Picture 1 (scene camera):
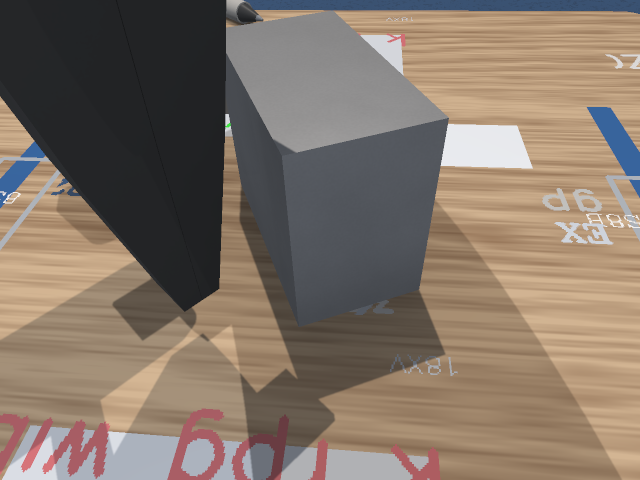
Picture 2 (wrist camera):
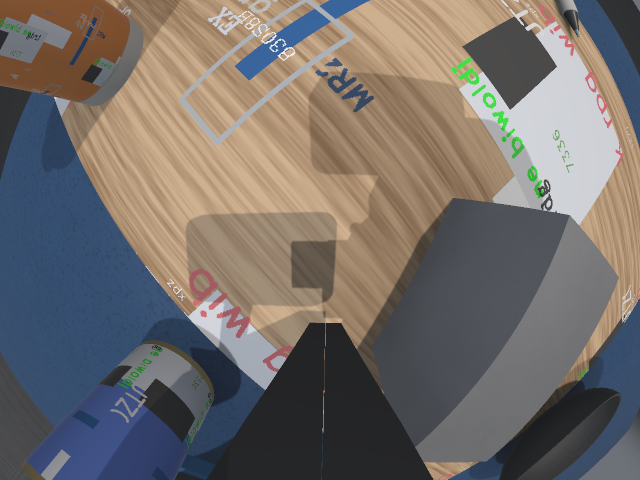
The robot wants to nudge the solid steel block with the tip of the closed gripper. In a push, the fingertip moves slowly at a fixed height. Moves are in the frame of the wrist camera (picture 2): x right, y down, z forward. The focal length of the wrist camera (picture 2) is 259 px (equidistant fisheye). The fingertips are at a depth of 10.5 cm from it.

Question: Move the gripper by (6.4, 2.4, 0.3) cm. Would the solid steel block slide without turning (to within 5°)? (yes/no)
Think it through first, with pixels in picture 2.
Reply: The push goes from (325, 337) to (451, 369).
In picture 2, it goes mostly right.
The center of mass is at (482, 326). Projected to the push's height, it's at (469, 313).
The push's line passes below the center of mass.
Pushing right, below the center of mass, turns it counterclockwise.
Answer: no

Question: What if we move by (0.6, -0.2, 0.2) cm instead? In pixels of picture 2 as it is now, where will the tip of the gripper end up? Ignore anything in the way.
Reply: (339, 330)
